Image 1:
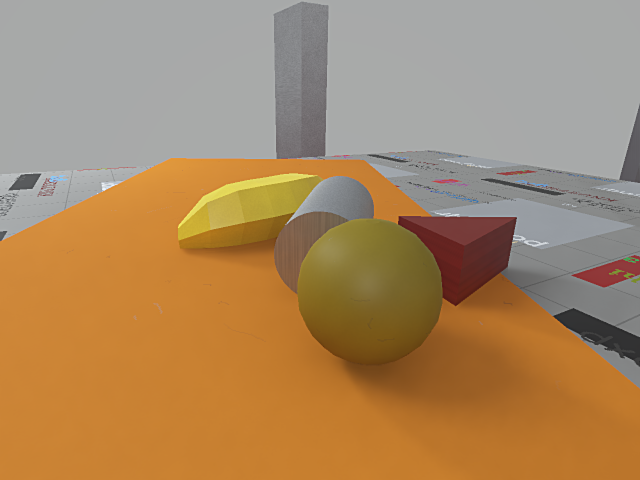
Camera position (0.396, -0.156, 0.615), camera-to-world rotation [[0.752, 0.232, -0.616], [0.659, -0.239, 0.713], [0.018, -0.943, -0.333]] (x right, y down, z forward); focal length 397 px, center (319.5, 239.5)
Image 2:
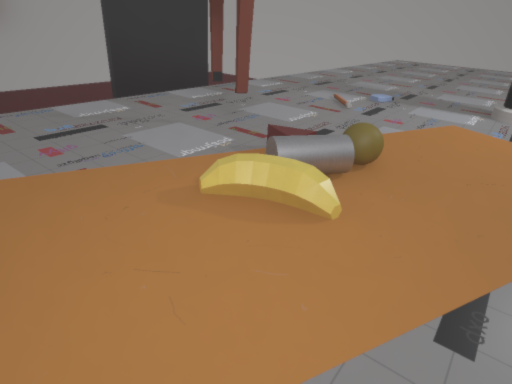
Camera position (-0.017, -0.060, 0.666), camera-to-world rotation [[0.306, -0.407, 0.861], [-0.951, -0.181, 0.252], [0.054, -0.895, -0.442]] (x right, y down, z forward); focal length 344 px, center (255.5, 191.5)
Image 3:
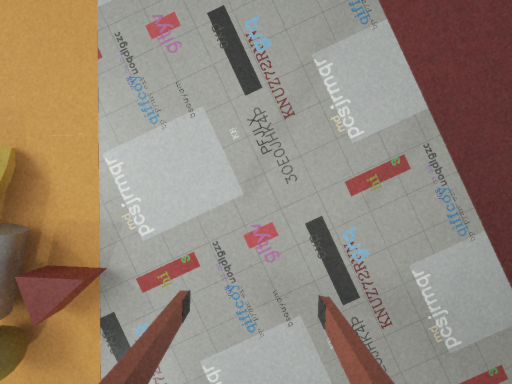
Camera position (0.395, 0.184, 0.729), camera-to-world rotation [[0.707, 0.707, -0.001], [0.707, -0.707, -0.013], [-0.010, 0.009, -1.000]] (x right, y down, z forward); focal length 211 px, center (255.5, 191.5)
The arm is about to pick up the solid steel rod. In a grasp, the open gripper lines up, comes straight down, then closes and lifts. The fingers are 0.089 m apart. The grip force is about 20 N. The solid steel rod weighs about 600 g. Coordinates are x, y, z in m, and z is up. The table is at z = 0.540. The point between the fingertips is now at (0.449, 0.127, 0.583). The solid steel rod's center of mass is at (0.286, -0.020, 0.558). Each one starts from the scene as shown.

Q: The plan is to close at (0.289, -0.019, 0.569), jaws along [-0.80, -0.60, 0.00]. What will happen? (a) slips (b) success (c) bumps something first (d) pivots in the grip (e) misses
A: a

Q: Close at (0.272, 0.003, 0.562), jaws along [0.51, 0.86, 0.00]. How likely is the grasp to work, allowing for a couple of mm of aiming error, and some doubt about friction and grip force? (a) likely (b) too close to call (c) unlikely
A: c

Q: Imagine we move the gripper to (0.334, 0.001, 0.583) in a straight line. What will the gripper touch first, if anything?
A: Nothing
